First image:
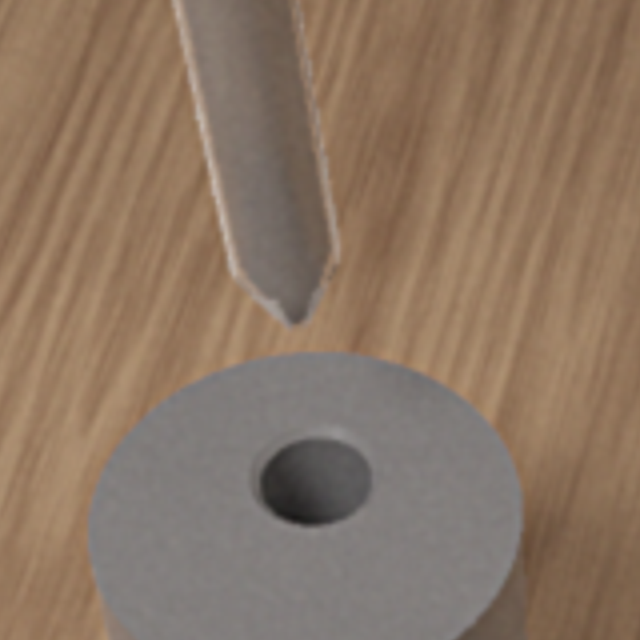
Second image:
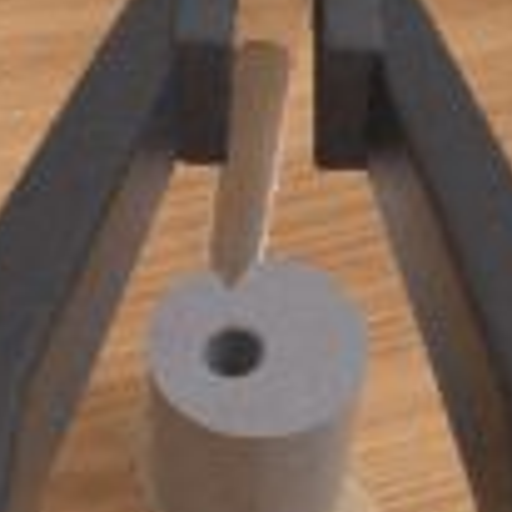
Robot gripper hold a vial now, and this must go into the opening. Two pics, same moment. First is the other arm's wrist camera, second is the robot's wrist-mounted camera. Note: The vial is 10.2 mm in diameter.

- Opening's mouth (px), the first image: (315, 475)
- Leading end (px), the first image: (297, 320)
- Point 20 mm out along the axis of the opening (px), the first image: (298, 340)
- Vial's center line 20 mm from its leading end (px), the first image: (270, 177)
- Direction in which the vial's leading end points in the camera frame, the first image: [0.12, 0.50, 0.86]
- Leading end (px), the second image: (228, 285)
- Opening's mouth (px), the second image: (232, 349)
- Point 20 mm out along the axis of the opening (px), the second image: (235, 285)
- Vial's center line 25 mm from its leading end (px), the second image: (242, 192)
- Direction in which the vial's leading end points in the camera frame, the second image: [-0.06, 0.79, 0.62]
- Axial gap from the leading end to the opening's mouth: 21.2 mm
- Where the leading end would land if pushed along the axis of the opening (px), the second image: (226, 352)
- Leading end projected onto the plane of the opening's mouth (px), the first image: (314, 464)

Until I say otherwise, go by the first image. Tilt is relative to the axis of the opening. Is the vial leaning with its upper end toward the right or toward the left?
Its upper end is leaning toward the left.

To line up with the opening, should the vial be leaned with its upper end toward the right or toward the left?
Its upper end should be leaned toward the right.

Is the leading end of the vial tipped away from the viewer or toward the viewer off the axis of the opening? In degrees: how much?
3° away

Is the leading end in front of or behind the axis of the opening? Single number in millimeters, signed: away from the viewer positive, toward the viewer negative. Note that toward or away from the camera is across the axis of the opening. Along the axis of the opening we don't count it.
1.4

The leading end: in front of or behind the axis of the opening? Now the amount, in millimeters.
1.4 mm behind
